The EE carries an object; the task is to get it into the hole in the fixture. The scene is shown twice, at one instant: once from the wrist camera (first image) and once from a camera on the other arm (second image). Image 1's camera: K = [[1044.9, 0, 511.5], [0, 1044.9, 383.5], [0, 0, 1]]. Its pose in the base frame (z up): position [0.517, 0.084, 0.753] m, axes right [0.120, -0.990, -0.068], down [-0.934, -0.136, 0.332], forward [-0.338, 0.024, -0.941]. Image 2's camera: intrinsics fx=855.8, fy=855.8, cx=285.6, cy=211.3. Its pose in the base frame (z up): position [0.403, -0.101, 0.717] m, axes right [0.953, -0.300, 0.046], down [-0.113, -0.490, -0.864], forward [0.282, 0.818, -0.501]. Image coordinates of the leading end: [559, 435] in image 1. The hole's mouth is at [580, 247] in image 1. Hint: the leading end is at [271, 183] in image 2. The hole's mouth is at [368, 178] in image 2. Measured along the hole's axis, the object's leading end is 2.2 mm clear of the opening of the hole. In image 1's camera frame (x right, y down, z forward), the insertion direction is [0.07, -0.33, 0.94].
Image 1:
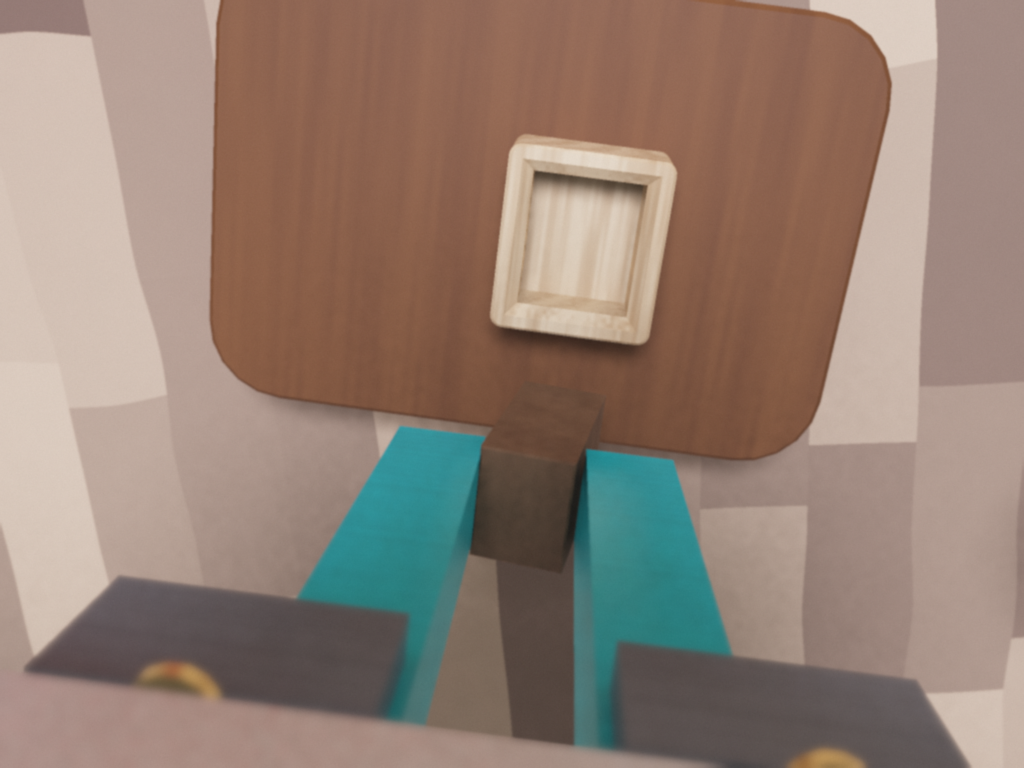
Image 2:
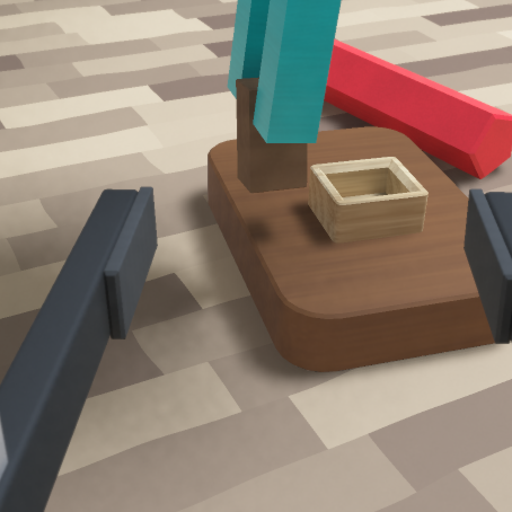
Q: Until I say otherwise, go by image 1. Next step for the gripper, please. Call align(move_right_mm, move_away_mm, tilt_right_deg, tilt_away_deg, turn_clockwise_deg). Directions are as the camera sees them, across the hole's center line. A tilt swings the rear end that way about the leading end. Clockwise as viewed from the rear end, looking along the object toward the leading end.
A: align(1.6, -26.7, 9, 1, 1)
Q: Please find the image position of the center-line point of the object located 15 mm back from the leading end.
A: [538, 476]
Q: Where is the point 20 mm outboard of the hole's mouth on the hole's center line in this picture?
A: [579, 283]
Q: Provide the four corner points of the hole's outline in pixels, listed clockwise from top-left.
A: [533, 171], [648, 187], [626, 320], [516, 305]
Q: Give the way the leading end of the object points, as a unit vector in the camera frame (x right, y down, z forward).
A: [0.22, -0.30, 0.93]
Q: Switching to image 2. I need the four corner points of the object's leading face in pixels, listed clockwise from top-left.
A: [237, 178], [291, 173], [306, 187], [250, 193]
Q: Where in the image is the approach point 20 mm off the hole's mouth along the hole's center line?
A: [375, 108]
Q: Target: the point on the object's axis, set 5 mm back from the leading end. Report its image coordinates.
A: [271, 164]
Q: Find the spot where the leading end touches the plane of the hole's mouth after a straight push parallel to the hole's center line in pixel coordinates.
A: [271, 190]
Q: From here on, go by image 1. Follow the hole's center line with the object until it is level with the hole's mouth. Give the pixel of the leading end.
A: [559, 429]
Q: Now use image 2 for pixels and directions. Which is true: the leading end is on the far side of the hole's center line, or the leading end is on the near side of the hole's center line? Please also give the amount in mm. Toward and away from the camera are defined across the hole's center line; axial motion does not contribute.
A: 10 mm to the near side
